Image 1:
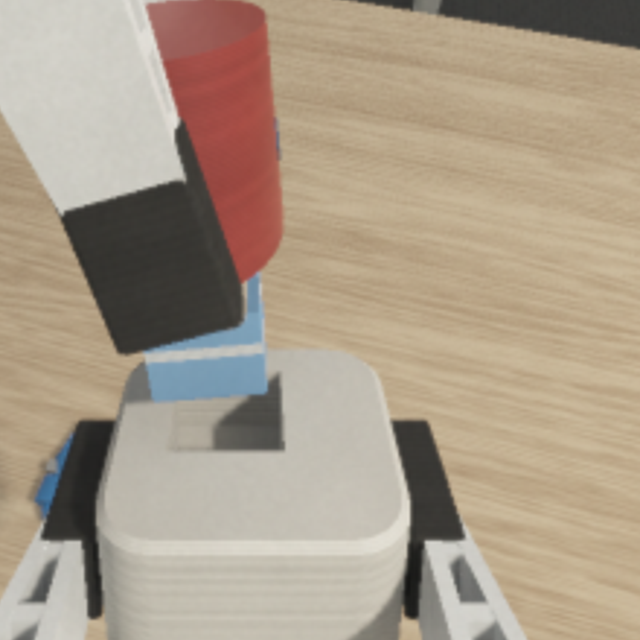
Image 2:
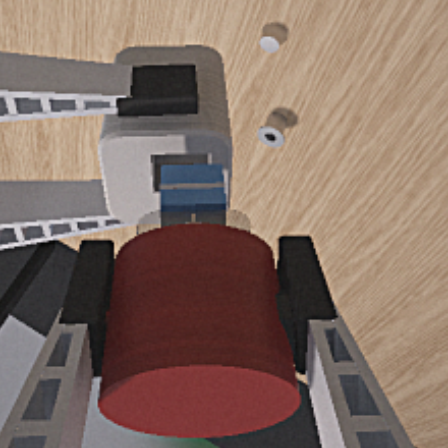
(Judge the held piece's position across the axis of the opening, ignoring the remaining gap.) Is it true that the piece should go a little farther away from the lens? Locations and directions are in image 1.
No
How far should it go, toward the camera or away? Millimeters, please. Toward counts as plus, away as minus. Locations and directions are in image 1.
+3.5 mm
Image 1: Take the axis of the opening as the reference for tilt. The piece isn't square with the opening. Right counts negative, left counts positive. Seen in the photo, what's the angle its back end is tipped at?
5°
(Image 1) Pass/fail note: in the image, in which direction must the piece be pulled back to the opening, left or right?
Right
